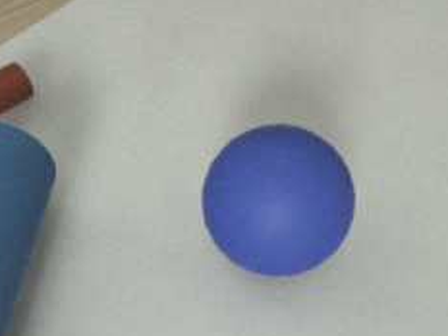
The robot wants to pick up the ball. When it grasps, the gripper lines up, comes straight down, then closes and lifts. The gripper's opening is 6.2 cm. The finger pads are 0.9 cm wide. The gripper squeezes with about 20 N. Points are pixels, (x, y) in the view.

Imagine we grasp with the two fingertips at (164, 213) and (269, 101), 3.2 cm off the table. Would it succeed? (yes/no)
no
